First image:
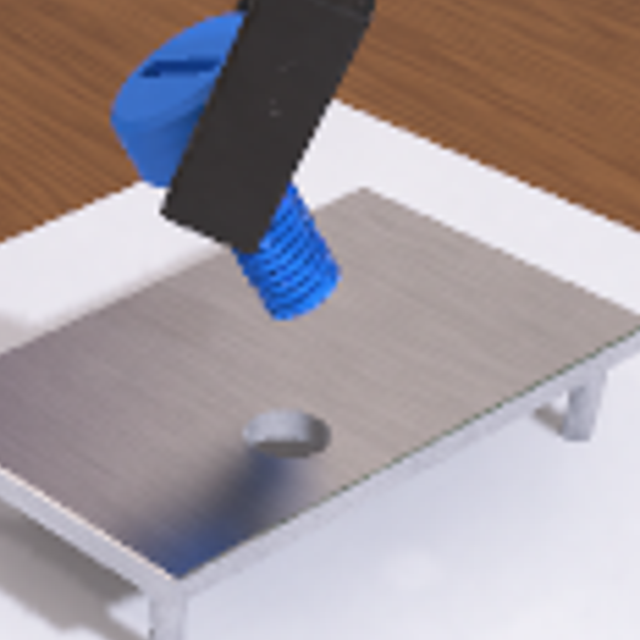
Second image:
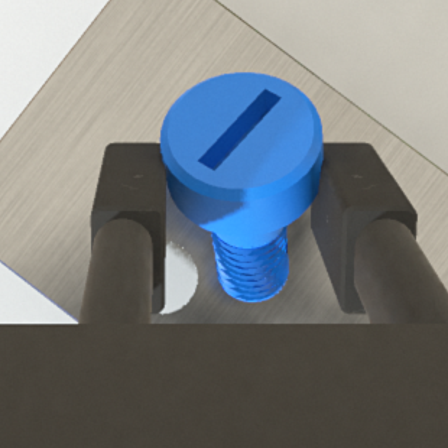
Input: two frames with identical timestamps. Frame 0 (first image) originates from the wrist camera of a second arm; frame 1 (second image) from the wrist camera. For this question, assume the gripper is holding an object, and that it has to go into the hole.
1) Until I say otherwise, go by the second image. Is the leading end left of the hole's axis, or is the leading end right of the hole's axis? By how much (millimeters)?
Right, 15 mm

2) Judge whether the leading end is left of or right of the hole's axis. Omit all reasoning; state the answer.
Right

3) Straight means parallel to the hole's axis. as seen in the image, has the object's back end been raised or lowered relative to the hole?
it's been raised.

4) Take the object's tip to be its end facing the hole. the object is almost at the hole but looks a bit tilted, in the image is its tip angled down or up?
its tip is angled down.

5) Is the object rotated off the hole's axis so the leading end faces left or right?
Right

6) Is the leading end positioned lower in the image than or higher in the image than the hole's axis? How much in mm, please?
Higher, 1 mm

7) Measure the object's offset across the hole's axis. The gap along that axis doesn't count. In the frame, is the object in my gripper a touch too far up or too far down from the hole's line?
up
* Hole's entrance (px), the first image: (288, 433)
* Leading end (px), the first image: (304, 293)
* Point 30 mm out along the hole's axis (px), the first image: (315, 237)
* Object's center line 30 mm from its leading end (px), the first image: (209, 120)
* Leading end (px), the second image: (253, 272)
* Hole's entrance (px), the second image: (161, 277)
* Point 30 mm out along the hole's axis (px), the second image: (159, 281)
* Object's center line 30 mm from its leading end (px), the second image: (243, 165)
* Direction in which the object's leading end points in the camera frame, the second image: [0.10, 0.60, 0.79]
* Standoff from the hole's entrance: 14 mm
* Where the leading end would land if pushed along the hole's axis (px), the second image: (247, 271)
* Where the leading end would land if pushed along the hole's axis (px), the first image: (292, 379)
